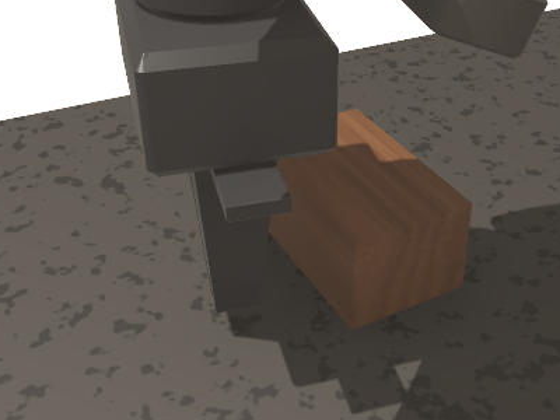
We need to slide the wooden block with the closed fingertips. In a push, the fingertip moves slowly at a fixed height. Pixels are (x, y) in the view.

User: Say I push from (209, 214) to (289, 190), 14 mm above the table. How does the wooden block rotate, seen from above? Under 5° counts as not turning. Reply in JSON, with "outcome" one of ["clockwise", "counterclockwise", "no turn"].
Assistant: {"outcome": "clockwise"}
